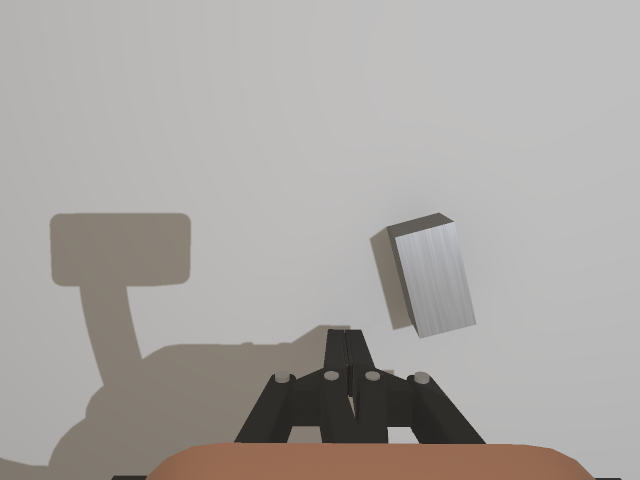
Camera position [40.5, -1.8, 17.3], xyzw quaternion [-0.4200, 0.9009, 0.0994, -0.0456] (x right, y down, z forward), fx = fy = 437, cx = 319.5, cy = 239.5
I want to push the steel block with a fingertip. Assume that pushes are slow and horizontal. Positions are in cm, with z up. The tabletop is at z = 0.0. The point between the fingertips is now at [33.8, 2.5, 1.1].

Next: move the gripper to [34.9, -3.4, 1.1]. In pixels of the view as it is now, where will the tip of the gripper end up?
[446, 231]

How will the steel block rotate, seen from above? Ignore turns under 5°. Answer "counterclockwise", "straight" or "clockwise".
clockwise
